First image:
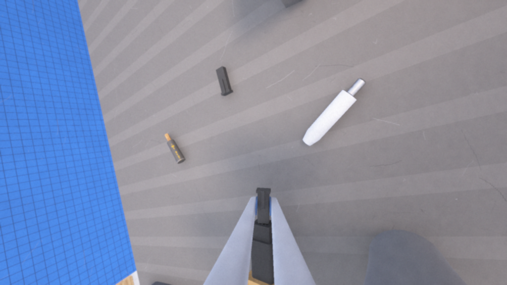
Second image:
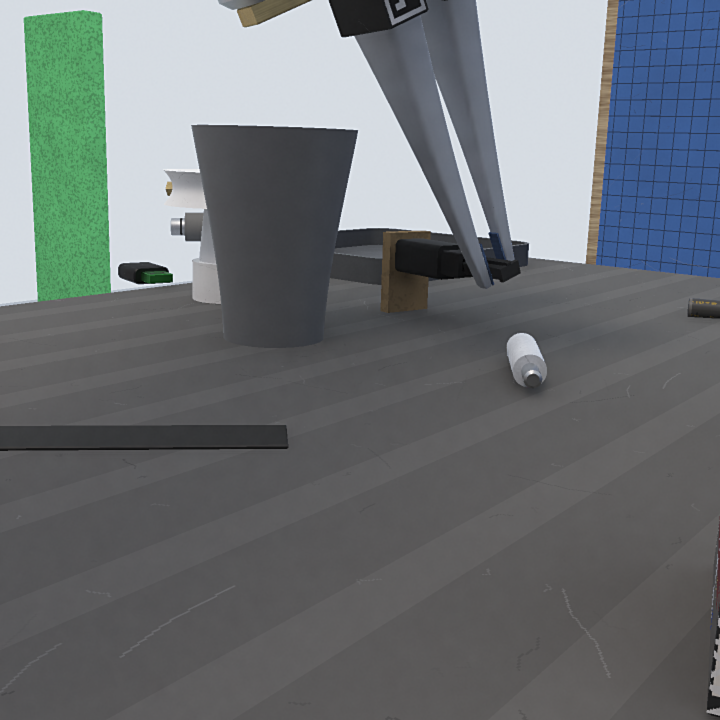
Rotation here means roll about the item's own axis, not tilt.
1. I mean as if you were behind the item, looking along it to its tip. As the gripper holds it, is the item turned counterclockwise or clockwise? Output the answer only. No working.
clockwise
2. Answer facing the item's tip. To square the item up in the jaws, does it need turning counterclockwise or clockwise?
clockwise
